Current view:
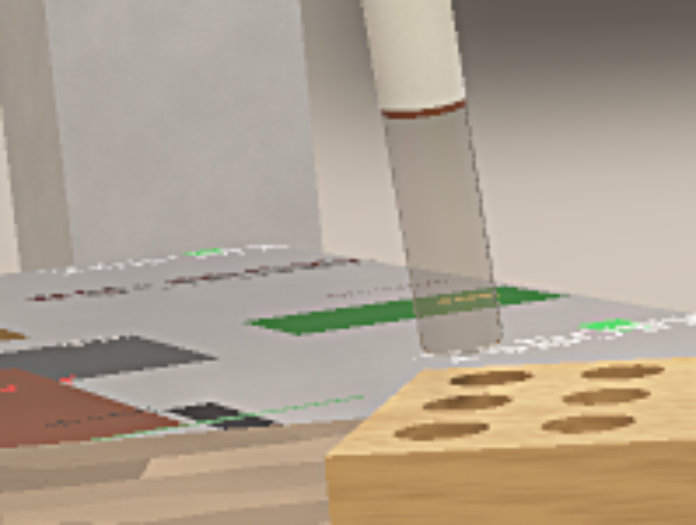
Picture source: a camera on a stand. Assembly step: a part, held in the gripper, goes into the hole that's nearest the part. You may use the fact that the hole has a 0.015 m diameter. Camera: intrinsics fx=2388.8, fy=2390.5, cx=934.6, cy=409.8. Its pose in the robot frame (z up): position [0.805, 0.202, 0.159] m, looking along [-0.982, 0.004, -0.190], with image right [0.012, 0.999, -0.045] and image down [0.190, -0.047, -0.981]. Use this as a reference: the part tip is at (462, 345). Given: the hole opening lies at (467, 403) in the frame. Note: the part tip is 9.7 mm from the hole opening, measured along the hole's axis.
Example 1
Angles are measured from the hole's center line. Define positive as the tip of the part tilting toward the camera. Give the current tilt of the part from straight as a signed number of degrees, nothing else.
-8
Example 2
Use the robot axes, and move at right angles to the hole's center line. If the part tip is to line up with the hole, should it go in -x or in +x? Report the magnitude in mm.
Unclear from this view: somewhere between 1 mm -x and 9 mm +x. I'd look again from closer, or from another side.
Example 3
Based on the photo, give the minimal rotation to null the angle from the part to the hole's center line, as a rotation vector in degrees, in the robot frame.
[-3, -8, 0]
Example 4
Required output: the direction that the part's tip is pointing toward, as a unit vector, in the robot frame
[-0.14, 0.05, -0.99]
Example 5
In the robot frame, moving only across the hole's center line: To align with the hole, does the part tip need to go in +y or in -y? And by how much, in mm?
0 mm
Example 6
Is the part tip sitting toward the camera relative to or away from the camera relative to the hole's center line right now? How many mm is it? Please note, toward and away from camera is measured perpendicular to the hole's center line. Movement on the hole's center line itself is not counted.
Unclear from this view: somewhere between 6 mm toward and 9 mm away. A closer look or another angle would help.
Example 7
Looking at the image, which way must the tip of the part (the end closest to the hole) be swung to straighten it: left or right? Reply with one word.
left
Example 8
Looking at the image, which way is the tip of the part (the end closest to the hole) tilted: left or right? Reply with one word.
right
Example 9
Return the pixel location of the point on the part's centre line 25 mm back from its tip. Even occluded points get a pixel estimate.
(439, 200)
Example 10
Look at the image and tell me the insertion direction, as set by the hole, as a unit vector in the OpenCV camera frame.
[0.05, 0.98, 0.19]
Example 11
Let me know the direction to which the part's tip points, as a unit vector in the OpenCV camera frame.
[0.09, 0.94, 0.33]
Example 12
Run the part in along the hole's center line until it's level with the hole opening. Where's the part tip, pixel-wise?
(467, 402)
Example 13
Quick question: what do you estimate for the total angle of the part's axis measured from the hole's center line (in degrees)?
9°
